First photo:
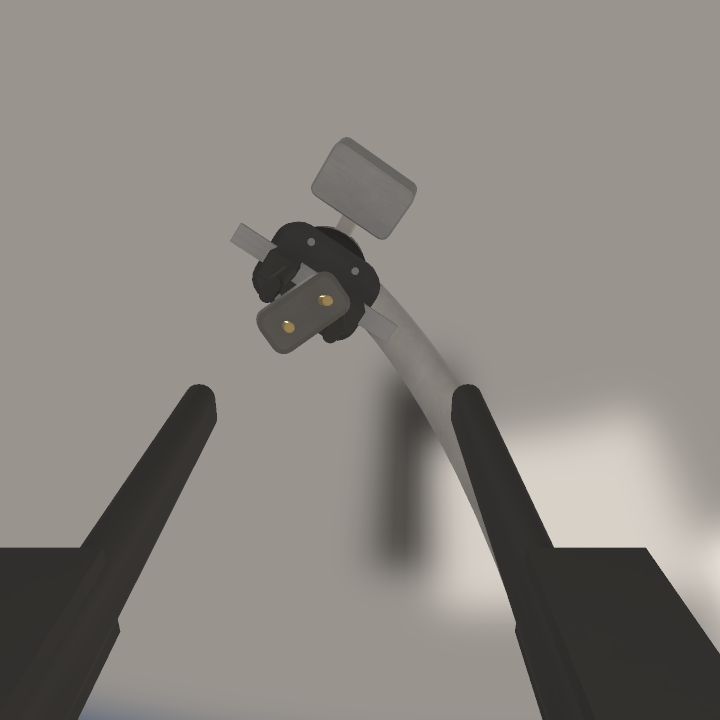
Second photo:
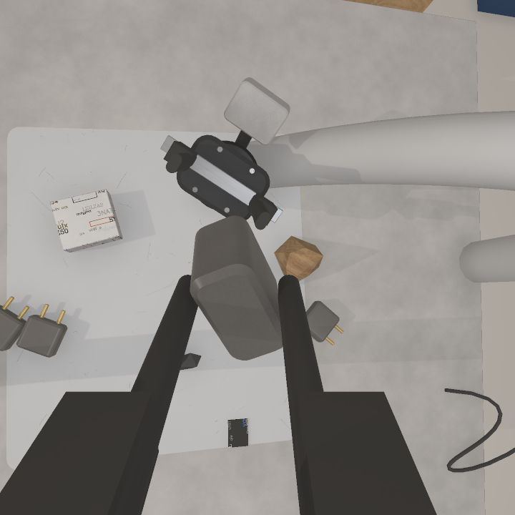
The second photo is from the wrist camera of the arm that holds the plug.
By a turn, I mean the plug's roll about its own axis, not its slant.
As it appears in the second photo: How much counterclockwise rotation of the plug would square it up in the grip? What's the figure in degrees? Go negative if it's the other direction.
-22
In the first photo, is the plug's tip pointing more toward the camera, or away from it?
toward
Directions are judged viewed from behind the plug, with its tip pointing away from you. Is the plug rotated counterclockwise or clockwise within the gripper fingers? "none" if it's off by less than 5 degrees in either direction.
counterclockwise
